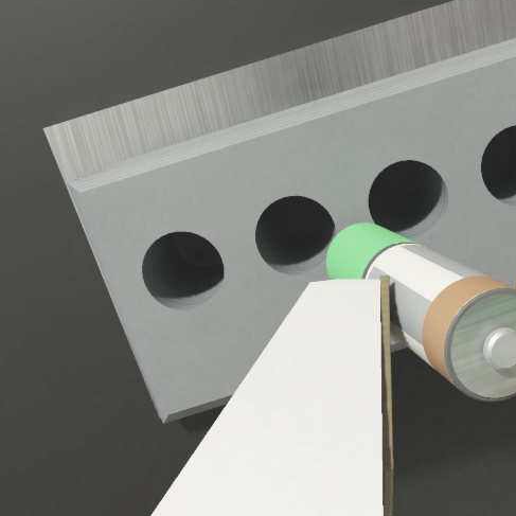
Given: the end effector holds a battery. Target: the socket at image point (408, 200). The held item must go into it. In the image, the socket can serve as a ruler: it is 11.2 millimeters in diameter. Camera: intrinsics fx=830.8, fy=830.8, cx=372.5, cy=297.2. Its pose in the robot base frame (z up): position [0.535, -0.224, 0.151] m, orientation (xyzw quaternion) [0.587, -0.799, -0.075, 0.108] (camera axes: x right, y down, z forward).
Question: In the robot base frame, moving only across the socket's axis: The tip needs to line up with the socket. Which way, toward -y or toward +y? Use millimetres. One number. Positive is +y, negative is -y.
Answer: -8.5

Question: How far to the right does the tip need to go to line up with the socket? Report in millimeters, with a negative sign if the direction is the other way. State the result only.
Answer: 6.6

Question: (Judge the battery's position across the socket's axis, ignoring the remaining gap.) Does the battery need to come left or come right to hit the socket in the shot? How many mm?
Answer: Right, 6.6 mm

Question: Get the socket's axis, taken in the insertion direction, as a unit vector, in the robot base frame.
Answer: [0.00, 0.00, -1.00]

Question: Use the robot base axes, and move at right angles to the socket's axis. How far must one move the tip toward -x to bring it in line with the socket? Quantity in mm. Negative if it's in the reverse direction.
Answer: -5.6

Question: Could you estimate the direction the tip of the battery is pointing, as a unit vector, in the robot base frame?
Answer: [0.04, 0.21, -0.98]

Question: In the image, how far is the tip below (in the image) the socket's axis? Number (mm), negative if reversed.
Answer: 7.8

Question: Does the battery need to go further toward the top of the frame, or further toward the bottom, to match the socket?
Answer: Further toward the top

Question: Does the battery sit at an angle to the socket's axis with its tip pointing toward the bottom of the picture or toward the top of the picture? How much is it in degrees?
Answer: 1° down

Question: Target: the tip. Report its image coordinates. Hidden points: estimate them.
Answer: (362, 260)

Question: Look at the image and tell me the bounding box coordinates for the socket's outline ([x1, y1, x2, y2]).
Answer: [368, 160, 448, 240]

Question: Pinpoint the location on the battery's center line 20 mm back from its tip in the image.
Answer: (410, 290)

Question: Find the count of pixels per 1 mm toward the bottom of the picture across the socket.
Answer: 7.2

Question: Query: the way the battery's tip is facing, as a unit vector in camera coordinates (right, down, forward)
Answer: [-0.29, -0.22, 0.93]

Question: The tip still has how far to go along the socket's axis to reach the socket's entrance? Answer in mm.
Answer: Can't tell exactly when looking along the axis: probably 0 to 11 mm. A side view would settle it.

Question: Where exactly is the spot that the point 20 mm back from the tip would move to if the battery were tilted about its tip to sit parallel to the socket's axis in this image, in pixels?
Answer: (375, 295)

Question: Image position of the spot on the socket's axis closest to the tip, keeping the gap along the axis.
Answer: (410, 203)

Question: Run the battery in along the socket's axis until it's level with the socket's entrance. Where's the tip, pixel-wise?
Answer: (361, 257)

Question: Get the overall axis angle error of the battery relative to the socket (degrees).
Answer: 12
